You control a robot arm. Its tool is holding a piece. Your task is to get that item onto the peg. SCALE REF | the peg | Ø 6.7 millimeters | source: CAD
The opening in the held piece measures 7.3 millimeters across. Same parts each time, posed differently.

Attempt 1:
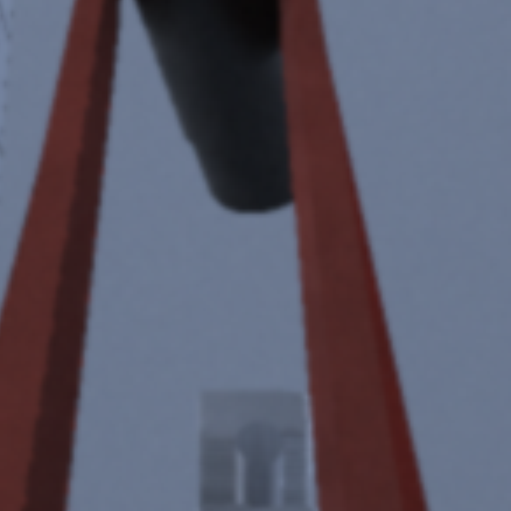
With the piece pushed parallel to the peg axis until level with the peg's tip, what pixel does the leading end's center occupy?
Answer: (262, 345)

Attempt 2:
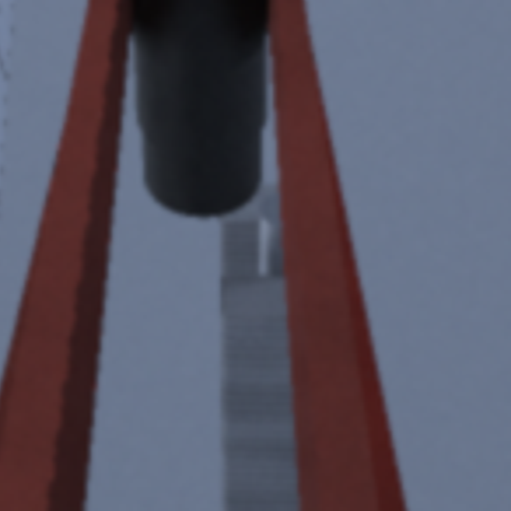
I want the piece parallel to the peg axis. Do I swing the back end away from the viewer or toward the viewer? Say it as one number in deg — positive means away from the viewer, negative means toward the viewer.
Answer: 0
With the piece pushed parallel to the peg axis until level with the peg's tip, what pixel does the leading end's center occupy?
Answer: (202, 183)

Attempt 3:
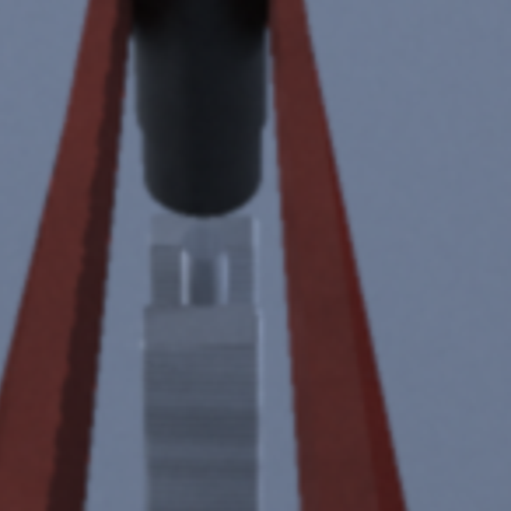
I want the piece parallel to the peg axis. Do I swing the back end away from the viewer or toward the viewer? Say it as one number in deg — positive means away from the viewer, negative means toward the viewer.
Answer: 0
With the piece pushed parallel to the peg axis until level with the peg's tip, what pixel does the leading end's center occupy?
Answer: (203, 241)

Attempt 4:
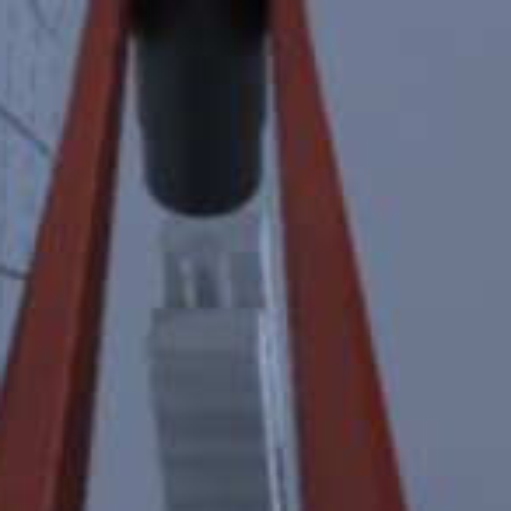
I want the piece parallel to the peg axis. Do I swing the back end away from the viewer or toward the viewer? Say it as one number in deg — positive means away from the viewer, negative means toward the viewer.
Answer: -4
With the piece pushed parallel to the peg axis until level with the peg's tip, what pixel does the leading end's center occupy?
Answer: (212, 252)

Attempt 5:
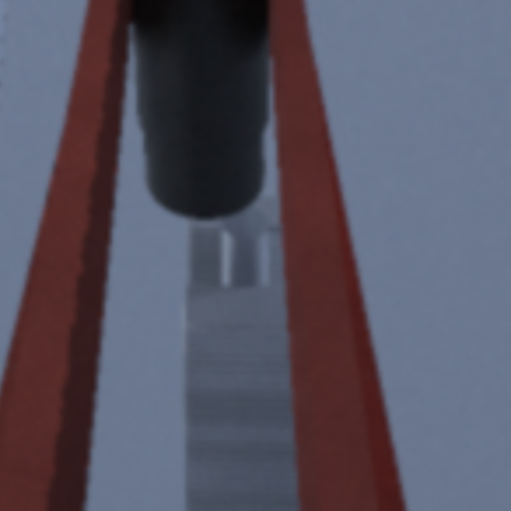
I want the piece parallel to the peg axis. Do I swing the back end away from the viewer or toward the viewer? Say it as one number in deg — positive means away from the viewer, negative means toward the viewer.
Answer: -1
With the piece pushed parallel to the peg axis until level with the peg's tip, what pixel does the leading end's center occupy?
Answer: (206, 223)

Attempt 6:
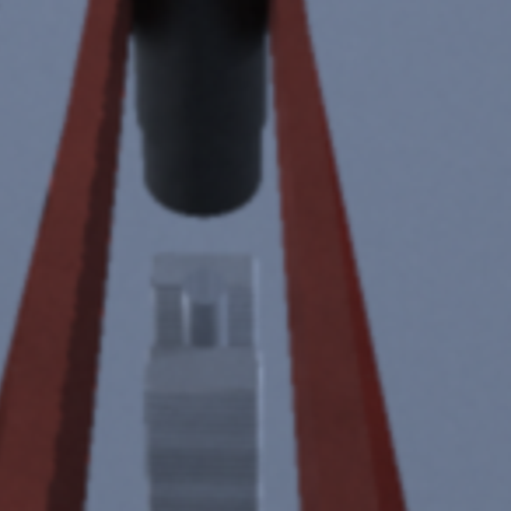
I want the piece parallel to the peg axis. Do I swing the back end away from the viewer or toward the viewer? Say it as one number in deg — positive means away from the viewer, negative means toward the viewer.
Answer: 0
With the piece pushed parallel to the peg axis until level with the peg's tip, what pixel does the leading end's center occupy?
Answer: (204, 285)

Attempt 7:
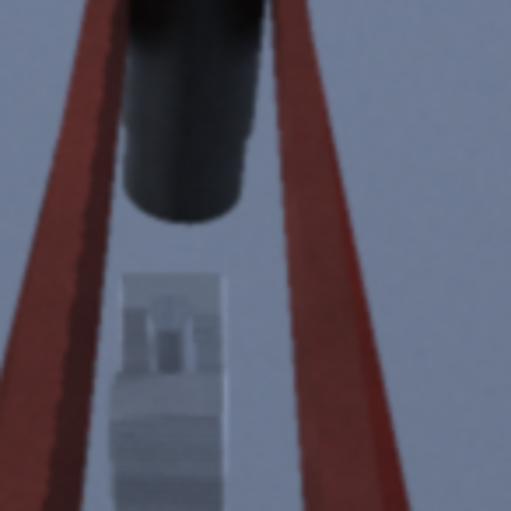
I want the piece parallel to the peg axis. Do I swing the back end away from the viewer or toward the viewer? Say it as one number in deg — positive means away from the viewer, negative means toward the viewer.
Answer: -5
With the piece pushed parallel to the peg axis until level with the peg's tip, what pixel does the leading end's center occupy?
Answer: (185, 305)

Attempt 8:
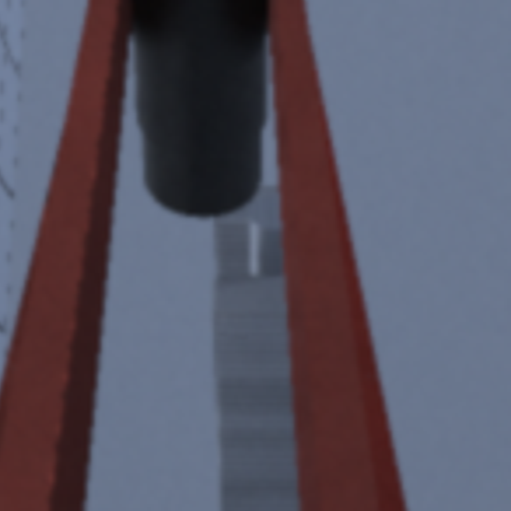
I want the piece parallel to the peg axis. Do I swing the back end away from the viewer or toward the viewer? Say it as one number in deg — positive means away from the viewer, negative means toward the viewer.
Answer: -1
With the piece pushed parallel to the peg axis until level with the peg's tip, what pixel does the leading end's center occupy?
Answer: (204, 216)
